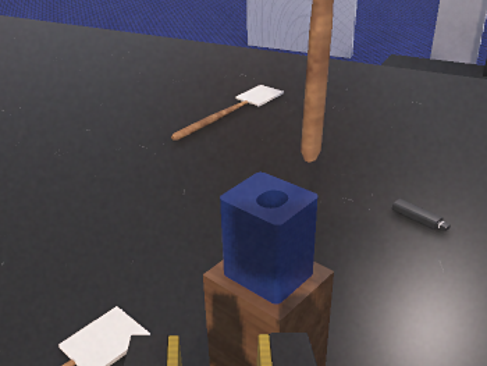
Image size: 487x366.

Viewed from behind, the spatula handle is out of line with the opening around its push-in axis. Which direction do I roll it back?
Counterclockwise
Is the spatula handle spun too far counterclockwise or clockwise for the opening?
Clockwise
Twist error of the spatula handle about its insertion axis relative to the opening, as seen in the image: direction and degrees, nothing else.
clockwise 13°
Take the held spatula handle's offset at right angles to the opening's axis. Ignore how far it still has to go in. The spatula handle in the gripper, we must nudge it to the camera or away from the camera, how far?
To the camera, 18.9 mm.
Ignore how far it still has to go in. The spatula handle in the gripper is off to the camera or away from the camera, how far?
Away from the camera, 18.9 mm.
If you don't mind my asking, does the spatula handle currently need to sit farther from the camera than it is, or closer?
closer
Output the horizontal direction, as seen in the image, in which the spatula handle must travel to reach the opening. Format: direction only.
left
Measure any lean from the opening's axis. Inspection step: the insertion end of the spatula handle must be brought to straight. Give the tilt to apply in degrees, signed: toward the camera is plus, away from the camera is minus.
-2°
